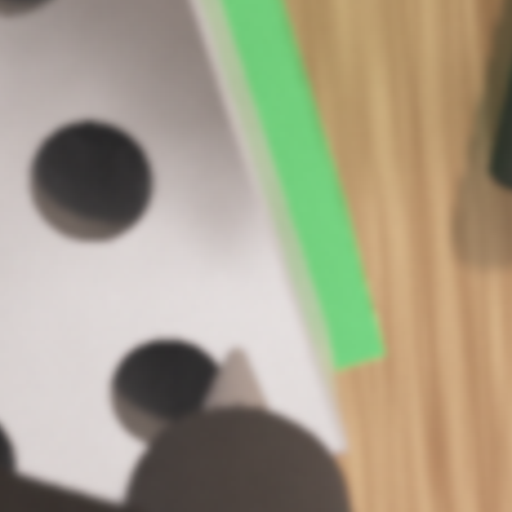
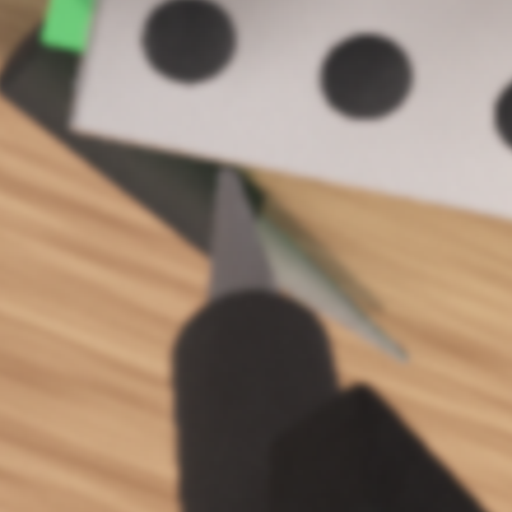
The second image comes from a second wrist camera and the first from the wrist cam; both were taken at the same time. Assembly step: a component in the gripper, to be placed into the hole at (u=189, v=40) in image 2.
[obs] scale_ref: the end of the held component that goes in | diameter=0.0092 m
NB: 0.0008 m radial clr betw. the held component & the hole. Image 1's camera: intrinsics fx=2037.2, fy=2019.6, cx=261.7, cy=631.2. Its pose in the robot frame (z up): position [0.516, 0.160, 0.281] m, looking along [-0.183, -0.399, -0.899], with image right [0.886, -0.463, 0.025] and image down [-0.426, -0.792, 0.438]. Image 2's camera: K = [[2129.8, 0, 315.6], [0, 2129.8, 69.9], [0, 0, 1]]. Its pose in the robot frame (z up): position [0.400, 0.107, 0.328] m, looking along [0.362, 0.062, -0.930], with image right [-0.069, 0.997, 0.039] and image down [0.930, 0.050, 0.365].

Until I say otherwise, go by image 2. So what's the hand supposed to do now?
Swing the component's back end 3 deg left, pivoting on its tip. Move the component 4.5 mm left and 9.5 mm to the near side. Then push it straight in.
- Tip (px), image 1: (236, 357)
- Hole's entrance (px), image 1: (168, 393)
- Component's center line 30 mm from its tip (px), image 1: (237, 470)
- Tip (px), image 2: (227, 175)
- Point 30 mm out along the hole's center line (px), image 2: (184, 147)
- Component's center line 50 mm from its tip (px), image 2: (260, 426)
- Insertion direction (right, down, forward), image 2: [-0.04, -0.37, 0.93]
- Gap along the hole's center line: 15.6 mm
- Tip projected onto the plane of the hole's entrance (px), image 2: (227, 119)
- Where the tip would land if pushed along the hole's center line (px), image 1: (234, 302)
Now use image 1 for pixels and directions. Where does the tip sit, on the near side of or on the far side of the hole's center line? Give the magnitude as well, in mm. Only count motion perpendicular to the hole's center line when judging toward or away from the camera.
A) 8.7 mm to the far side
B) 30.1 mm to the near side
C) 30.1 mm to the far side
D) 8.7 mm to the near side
D
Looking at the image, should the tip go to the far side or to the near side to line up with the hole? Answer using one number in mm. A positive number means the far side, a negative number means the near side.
8.7
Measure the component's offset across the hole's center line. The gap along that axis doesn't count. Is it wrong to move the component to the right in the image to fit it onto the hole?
Yes
